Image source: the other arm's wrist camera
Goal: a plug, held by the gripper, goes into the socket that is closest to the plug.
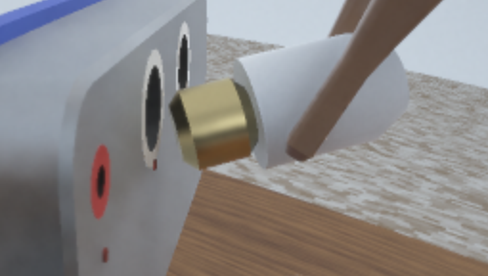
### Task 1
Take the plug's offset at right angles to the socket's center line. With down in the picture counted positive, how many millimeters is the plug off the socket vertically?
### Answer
4.2 mm
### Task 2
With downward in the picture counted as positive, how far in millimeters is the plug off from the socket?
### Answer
+4.2 mm
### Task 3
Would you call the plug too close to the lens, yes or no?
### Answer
No
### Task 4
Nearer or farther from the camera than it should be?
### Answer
farther
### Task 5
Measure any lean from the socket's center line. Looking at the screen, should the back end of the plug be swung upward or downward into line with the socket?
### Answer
downward
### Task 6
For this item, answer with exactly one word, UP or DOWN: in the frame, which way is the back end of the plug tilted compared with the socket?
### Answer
UP
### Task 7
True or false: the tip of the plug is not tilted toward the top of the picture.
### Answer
True
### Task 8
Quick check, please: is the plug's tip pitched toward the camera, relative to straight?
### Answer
Yes
